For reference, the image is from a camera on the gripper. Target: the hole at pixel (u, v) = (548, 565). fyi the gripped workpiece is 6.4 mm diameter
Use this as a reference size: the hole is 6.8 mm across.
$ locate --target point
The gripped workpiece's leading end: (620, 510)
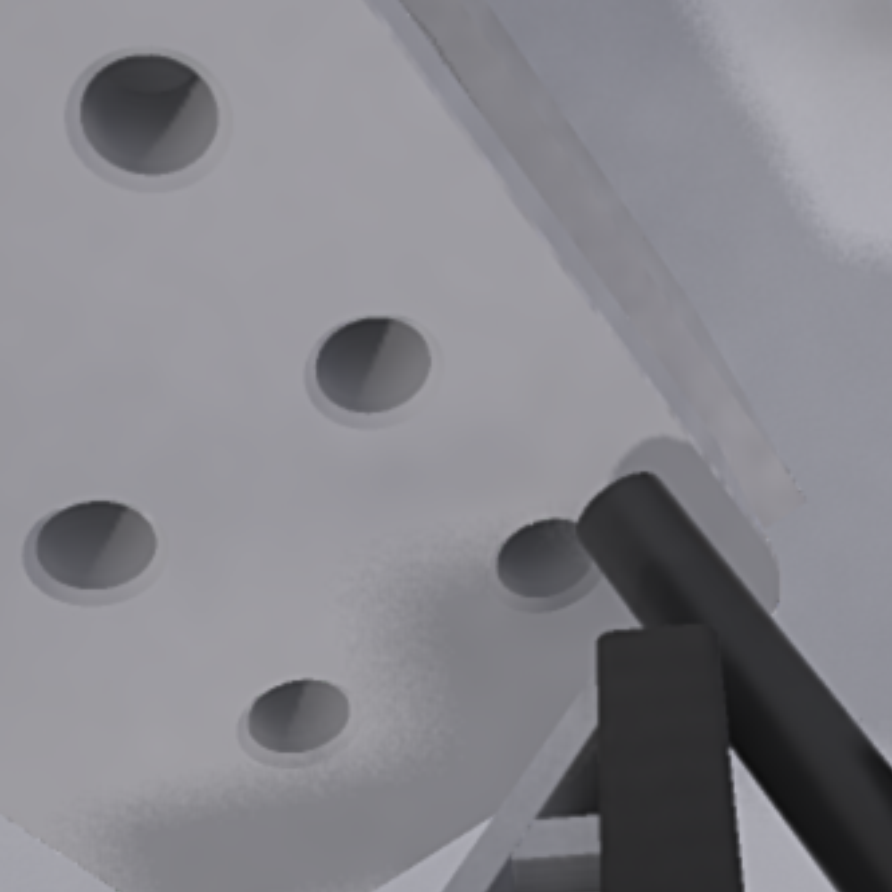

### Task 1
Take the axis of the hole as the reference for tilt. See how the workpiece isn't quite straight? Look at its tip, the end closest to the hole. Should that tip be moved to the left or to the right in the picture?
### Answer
Right
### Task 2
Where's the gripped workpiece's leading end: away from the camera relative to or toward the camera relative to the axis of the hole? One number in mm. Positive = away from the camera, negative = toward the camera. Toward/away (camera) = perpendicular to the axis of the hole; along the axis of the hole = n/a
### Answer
-6.6
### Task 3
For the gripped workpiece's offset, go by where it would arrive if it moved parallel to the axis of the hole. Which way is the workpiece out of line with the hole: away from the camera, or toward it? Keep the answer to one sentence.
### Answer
It is out of line toward the camera.
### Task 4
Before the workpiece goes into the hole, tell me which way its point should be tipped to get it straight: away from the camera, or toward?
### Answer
Away
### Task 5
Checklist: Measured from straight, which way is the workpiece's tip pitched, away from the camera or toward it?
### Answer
The tip is pitched 16° toward the camera.
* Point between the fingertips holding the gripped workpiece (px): (817, 715)
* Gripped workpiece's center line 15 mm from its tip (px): (758, 690)
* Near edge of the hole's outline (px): (534, 530)
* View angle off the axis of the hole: 43°
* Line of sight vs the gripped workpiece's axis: 59°
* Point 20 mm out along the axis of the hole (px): (626, 793)
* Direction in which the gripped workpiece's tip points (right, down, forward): [-0.54, -0.61, 0.57]
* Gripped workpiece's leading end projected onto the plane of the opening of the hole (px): (600, 464)
